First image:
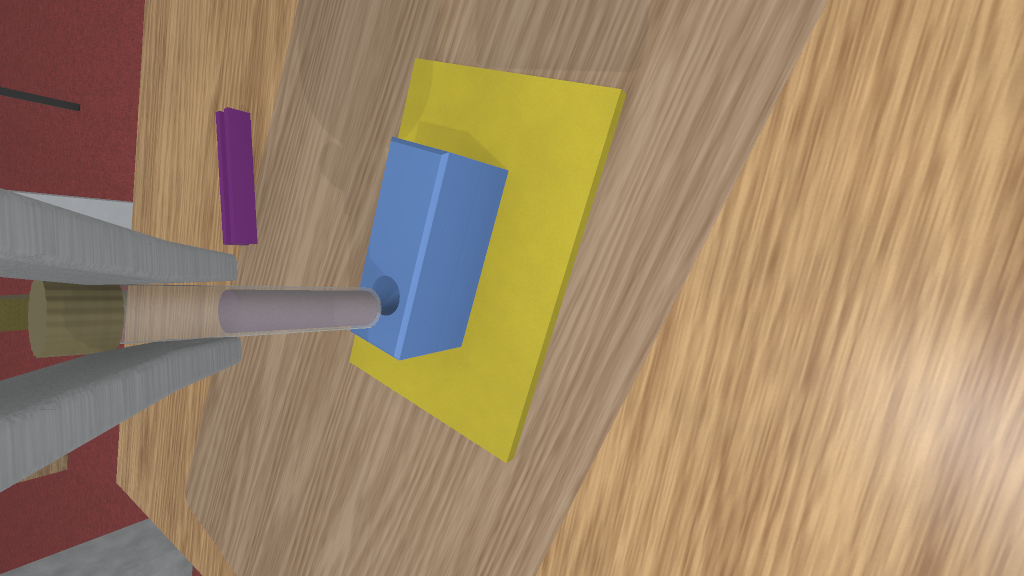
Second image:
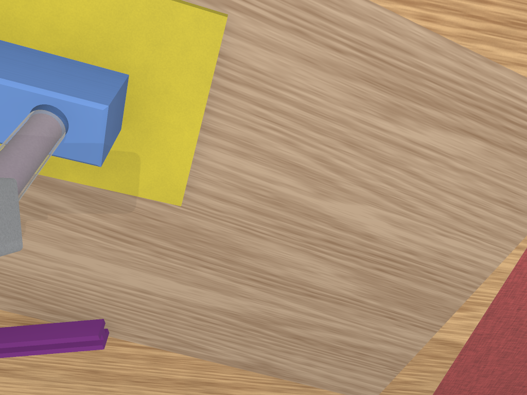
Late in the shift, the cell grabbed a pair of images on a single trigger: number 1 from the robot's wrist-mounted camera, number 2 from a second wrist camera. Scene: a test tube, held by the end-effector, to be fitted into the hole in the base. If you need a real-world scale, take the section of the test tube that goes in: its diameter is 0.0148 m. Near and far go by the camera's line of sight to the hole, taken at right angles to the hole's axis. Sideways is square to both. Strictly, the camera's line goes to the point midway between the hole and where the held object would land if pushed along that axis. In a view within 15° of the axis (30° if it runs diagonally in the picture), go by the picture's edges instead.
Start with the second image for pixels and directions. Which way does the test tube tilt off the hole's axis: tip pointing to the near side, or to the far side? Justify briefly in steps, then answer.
If it were straight, the test tube would be seen about 33° from end-on
It's seen about 38° from end-on
Its rear end leans 38 - 33 = 5° to the far side, so its tip points to the near side
=> Near side

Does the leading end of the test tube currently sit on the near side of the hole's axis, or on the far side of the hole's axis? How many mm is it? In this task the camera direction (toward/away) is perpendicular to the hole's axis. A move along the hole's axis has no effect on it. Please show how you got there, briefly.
The second image: tip at (46, 125), hole at (48, 122)
The first image: tip at (369, 307), hole at (385, 295)
Let g be the gap along the axis, d the offset away from the second image's camera, and s the offset to the right in the second image
s ≈ 0.3 mm
In the second image it looks 1.5 mm out along the axis: 0.54 g + 0.84 d = 1.5
In the first image it looks 4.1 mm across the axis (down is positive): -0.8 d + 0.6 s = 4.1
Solving: g = 10.4 mm, d = -4.9 mm
=> 4.9 mm to the near side

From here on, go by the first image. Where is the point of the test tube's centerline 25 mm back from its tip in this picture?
(306, 309)

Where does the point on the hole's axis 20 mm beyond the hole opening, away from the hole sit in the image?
(342, 298)

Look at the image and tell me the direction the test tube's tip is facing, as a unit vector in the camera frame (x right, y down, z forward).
[0.59, 0.01, 0.80]

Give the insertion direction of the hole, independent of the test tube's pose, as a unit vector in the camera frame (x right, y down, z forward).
[0.53, -0.04, 0.85]

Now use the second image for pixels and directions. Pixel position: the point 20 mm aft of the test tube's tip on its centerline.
(25, 153)

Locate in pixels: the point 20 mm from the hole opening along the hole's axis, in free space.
(29, 144)

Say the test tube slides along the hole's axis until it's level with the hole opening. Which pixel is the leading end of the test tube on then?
(56, 115)

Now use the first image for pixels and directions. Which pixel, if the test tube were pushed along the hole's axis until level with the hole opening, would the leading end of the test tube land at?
(390, 305)
